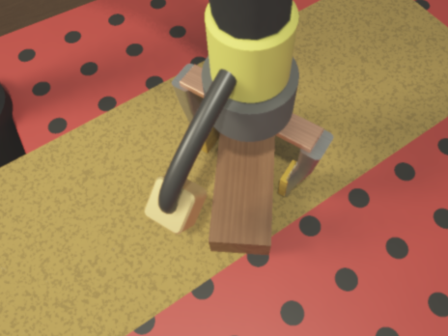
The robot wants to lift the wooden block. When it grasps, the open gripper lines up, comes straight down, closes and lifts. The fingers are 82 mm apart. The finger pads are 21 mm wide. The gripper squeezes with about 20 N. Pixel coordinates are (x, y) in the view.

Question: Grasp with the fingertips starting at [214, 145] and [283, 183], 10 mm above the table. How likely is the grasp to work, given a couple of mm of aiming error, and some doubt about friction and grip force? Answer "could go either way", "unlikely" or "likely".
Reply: could go either way
